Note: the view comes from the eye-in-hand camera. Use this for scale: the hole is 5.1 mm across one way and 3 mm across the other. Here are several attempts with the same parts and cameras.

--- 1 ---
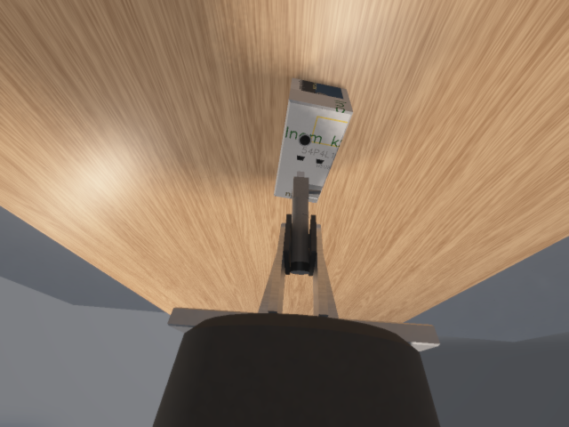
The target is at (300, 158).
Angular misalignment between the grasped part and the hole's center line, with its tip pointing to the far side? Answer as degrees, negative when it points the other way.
-11
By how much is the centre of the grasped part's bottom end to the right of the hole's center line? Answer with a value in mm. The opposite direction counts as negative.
0.4

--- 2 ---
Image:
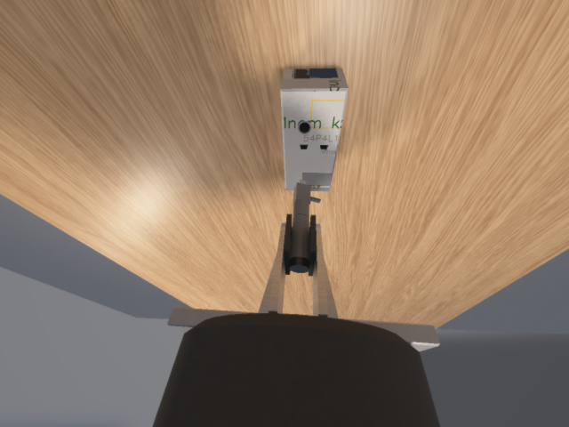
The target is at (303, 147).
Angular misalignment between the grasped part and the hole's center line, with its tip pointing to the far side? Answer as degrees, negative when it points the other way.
0
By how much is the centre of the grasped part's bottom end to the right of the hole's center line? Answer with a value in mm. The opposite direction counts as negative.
-0.2

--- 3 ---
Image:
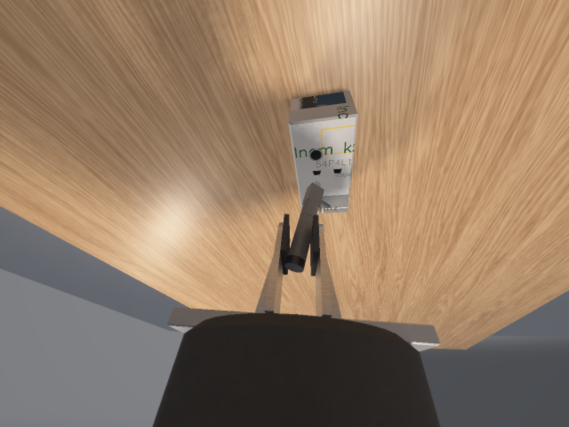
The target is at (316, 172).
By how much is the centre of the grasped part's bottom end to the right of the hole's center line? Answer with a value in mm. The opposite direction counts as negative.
0.0

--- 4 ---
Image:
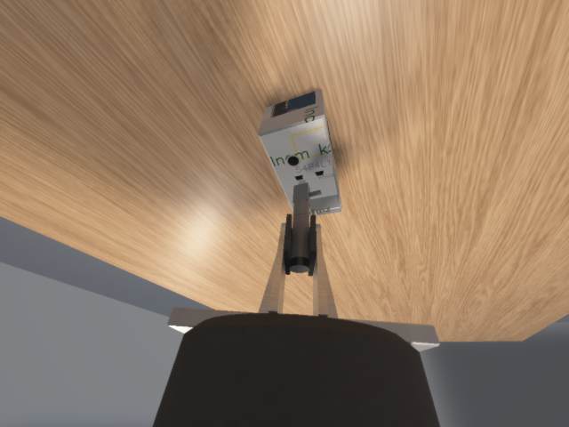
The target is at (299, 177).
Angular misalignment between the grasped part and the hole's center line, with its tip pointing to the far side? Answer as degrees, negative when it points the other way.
0
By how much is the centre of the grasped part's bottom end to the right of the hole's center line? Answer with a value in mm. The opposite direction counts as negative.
2.0

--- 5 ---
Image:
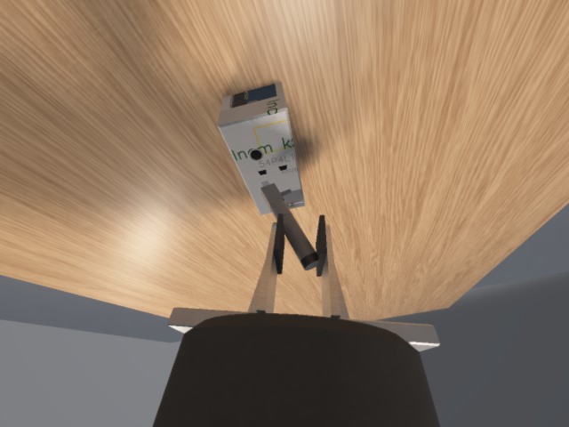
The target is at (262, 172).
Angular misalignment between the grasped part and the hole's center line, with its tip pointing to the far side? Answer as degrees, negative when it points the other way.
-1
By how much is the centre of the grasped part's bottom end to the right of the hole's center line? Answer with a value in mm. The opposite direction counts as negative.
0.6

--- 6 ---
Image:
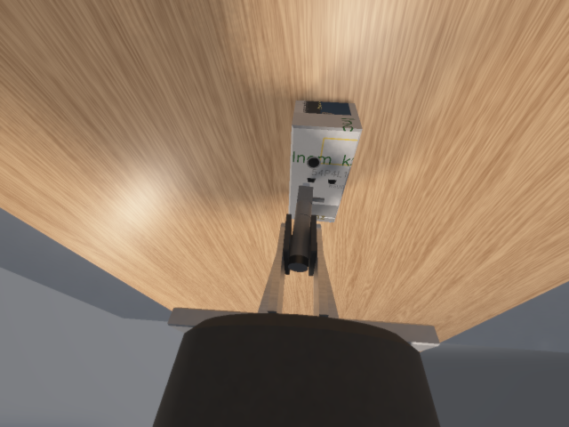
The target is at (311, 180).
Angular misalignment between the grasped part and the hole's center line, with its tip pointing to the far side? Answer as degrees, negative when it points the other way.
2
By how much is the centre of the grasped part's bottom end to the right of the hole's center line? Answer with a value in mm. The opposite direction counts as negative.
-3.1
